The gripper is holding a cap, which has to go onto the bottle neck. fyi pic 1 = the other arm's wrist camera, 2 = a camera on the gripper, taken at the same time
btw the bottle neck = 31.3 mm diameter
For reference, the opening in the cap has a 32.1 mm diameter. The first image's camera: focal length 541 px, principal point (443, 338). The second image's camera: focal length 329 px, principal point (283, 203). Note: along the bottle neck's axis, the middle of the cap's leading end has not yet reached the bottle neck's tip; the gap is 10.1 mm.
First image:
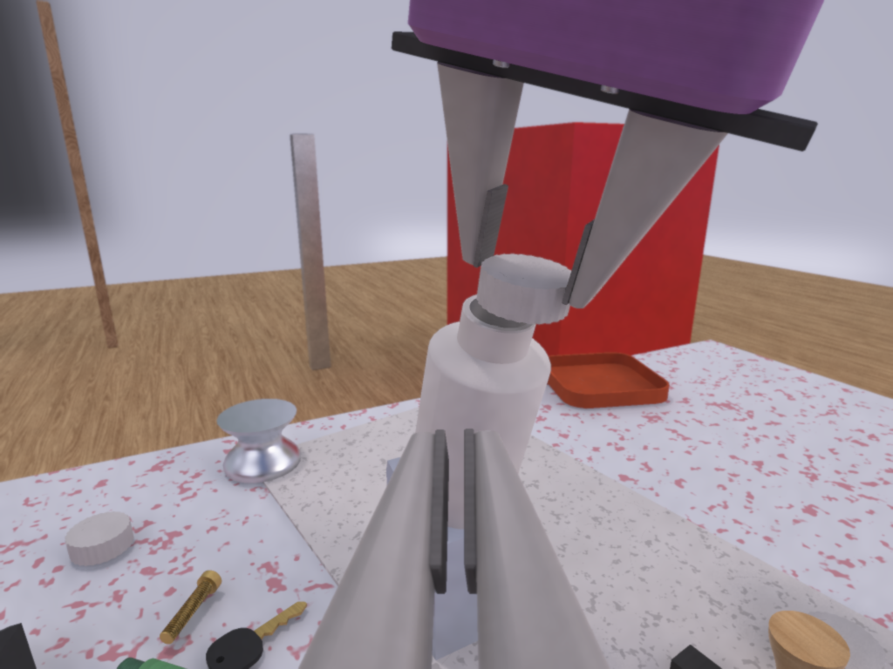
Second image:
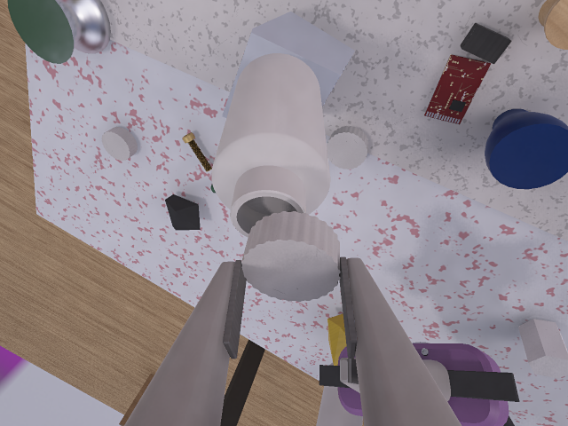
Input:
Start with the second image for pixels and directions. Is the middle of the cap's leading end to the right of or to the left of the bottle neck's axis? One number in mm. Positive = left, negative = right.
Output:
-10.7

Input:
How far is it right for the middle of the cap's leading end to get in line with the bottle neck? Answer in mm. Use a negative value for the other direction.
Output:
-10.7

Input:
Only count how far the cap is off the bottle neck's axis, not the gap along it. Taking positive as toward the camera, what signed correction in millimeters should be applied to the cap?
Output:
+3.2 mm

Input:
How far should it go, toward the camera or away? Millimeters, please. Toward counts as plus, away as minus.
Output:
+3.2 mm

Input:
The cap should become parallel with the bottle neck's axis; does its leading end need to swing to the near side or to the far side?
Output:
near side

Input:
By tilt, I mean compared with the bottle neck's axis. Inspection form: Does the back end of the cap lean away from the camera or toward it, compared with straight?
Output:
The back end leans 2.9° toward the camera.

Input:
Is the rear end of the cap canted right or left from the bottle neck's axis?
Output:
left

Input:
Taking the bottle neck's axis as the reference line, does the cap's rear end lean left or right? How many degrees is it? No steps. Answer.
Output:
left, 5.3 deg
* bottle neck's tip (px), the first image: (499, 311)
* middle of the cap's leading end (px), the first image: (522, 303)
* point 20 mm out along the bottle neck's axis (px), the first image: (510, 268)
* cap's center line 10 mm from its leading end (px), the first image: (526, 279)
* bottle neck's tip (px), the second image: (268, 219)
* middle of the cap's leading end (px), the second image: (293, 245)
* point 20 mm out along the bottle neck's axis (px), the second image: (264, 259)
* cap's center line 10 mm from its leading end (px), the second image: (291, 265)
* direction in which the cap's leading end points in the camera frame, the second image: [0.12, -0.65, 0.75]
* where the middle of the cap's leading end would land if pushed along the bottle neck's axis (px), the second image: (293, 225)
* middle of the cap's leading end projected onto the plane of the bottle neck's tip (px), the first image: (516, 324)

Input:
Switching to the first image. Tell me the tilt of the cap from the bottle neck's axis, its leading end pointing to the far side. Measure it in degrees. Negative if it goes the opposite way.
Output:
-5.0

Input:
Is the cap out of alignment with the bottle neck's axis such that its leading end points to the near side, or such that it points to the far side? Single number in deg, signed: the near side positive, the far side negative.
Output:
5.0
